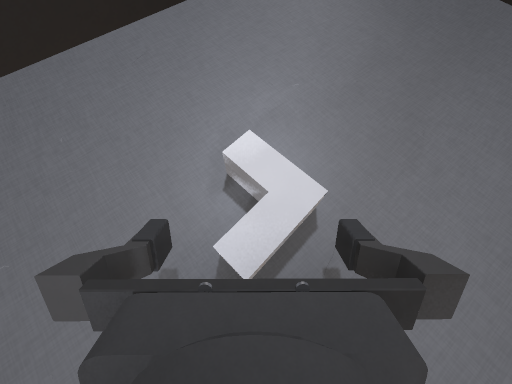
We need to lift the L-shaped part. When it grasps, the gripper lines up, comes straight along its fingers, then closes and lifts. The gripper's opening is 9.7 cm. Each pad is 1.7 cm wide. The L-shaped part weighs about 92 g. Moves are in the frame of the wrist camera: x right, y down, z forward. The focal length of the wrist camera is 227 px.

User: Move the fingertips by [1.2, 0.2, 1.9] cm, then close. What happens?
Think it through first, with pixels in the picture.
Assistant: Open fingertips: [199, 232] and [344, 231]
Their height above the table: 1.5 cm
Way in: clear.
The fingers overlap it by 3.1 cm from their tips.
Width at the pads: 4.7 cm
Once gripped, the pads press on it head-on.
Weight: about 92 g
Center of mass: [266, 202]
The pads can hold that.
Answer: It's held firmly, and lifts cleanly.

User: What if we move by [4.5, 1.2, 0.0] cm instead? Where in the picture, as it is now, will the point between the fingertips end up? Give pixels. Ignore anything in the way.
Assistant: [331, 254]

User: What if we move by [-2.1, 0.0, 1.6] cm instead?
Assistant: [221, 229]

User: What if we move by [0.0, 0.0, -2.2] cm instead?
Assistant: [253, 242]

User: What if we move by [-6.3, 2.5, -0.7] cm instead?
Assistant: [140, 280]

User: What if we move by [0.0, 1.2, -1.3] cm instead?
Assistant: [253, 260]

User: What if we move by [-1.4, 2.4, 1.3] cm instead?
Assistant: [231, 267]
